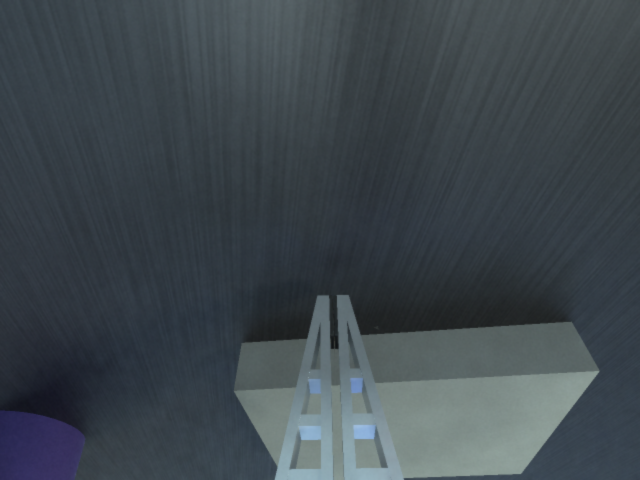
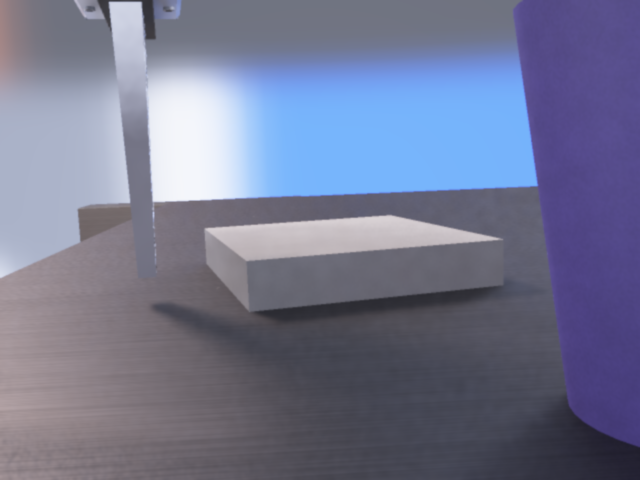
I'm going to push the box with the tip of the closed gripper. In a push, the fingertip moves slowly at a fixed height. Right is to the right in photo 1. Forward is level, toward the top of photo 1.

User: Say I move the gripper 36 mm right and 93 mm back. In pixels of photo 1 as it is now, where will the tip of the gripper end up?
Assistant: (403, 422)

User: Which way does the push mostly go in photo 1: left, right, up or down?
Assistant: down

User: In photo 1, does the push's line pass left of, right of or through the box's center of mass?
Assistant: Through it

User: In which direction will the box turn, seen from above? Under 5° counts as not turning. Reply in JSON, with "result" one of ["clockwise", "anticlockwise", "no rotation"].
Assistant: {"result": "no rotation"}

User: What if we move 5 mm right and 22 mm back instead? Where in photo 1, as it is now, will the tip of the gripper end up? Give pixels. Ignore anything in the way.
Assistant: (346, 341)
